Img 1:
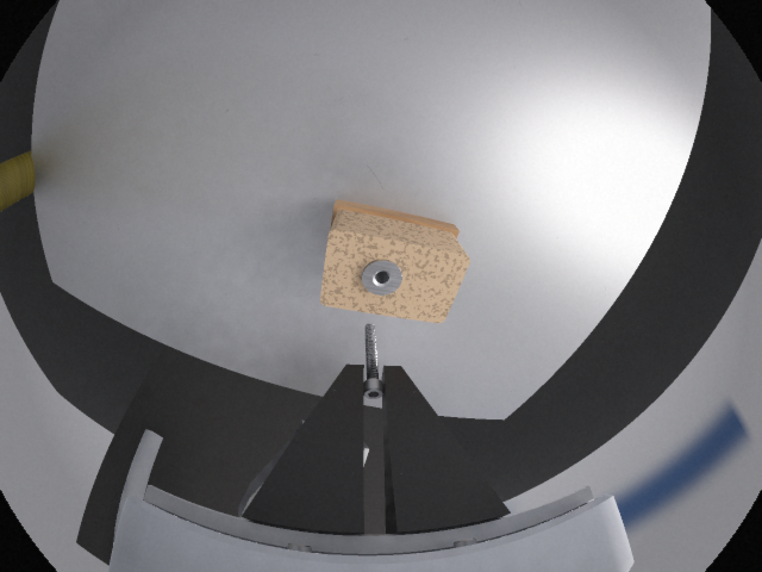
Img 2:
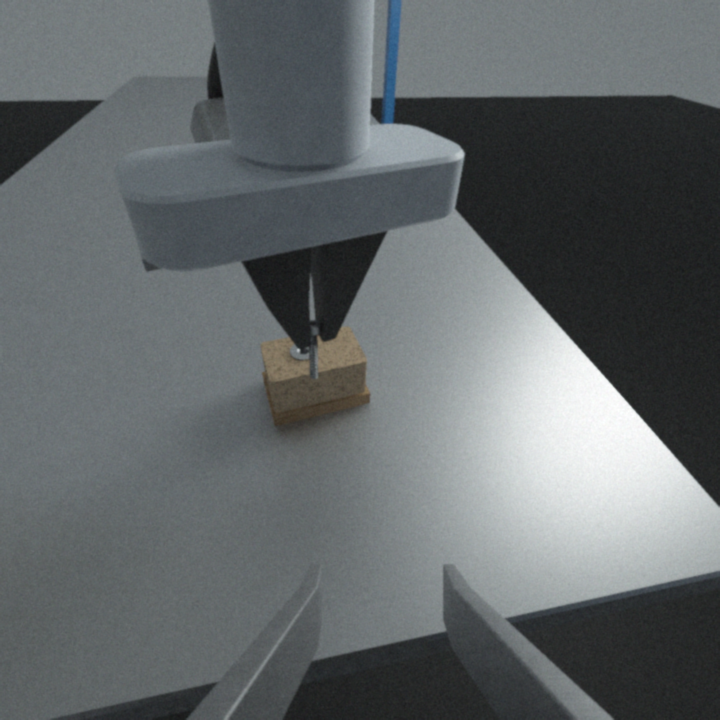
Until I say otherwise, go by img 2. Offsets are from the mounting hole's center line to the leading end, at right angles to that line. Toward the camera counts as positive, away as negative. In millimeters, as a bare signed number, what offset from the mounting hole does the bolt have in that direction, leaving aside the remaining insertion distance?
26

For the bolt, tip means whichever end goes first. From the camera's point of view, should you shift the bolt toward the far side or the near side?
The far side

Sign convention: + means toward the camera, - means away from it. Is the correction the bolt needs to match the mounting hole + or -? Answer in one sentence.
The correction is -.

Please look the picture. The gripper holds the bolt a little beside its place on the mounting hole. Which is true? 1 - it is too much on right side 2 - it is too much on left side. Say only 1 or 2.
1

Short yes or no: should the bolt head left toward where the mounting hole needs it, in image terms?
Yes

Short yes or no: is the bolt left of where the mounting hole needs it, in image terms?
No

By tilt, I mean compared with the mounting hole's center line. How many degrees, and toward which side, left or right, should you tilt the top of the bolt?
2 degrees, left

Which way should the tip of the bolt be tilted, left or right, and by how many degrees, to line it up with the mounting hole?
Right, 2 degrees

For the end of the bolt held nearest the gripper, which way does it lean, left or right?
right
